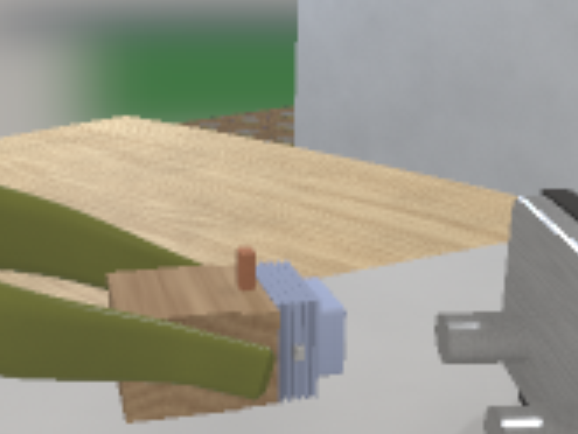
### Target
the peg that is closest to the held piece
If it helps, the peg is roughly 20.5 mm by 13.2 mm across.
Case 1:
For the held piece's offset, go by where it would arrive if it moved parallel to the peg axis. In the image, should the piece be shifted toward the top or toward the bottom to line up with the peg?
Toward the bottom

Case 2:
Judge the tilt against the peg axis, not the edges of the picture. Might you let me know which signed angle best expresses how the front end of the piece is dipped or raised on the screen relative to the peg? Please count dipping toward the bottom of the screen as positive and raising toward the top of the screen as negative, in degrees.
-4°

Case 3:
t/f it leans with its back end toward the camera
true

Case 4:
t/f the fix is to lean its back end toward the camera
false
